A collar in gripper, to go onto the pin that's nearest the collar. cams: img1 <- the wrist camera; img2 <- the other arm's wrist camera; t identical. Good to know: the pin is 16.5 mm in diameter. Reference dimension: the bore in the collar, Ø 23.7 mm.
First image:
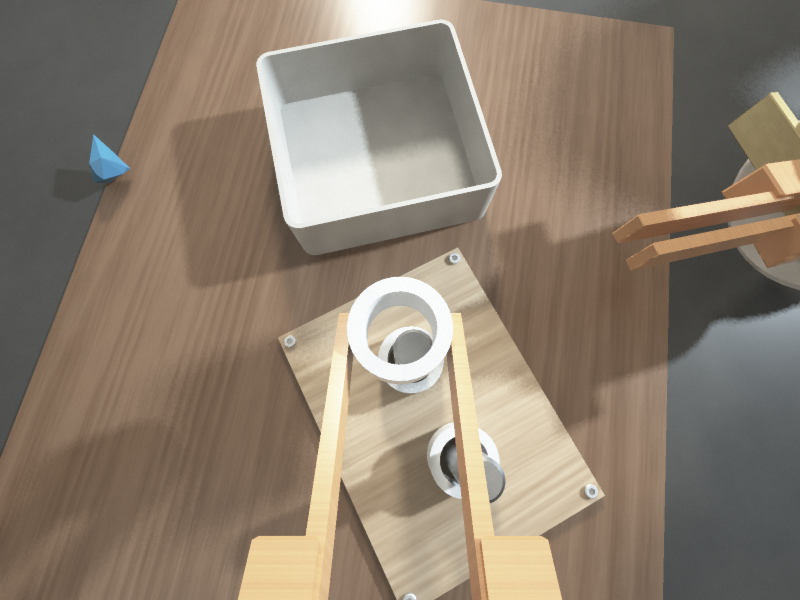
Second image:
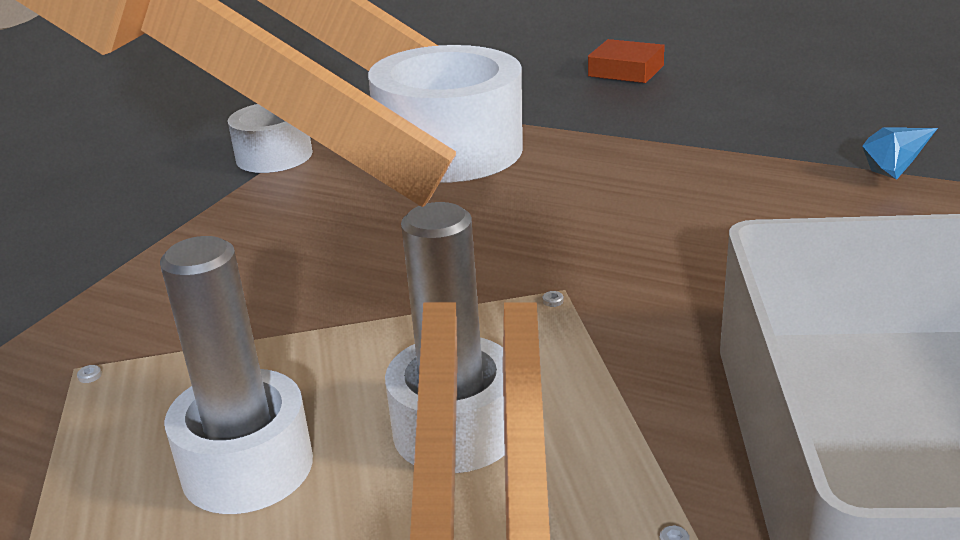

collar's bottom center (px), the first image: [399, 337]
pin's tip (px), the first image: [414, 349]
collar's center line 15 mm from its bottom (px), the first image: [399, 329]
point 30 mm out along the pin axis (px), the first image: [417, 338]
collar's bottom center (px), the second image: [449, 150]
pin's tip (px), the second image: [435, 215]
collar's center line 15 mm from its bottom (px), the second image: [445, 88]
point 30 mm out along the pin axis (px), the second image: [424, 92]
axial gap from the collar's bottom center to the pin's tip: 14.0 mm
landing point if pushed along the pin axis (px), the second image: [453, 205]
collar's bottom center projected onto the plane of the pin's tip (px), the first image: [399, 342]
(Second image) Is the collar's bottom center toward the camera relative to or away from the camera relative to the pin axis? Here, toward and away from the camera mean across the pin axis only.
away
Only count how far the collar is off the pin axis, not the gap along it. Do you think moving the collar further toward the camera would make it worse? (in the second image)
No
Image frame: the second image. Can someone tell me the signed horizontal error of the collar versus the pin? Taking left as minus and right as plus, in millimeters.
+4.4 mm
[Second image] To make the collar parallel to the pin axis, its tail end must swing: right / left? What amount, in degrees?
left, 1.4°
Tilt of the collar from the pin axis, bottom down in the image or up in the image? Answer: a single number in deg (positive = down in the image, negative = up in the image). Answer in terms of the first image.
1.5
